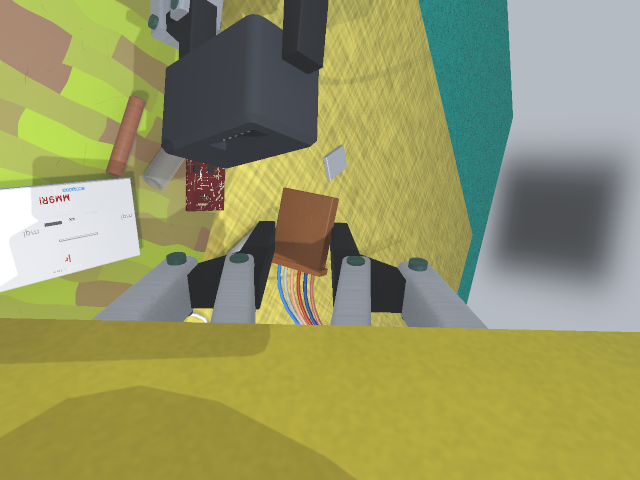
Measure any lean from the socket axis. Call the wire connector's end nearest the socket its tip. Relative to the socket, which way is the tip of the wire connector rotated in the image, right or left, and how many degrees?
Right, 8.6 degrees
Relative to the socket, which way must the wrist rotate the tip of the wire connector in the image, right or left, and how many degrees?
Left, 8.6 degrees
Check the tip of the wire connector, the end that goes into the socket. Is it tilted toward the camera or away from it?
Toward the camera
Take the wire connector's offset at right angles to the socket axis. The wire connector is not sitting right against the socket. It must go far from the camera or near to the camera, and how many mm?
Near to the camera, by 22 mm.
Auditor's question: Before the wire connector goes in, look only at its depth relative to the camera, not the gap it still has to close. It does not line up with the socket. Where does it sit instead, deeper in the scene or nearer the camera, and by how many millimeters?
Deeper in the scene, 22 mm
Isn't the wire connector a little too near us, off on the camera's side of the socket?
No
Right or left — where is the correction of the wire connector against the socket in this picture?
Left
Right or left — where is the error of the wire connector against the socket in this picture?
Right
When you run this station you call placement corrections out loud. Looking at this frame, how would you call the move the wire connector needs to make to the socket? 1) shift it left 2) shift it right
1
